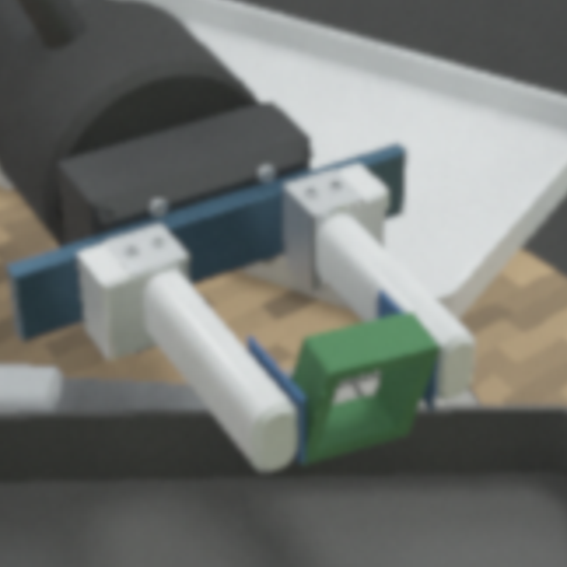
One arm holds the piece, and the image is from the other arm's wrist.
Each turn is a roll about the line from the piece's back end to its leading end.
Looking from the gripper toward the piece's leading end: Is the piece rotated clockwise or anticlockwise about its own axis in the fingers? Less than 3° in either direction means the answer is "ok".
Anticlockwise
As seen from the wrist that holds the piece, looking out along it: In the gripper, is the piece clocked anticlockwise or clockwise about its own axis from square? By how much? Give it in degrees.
9° anticlockwise
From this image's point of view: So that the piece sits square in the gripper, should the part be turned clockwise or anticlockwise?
Anticlockwise
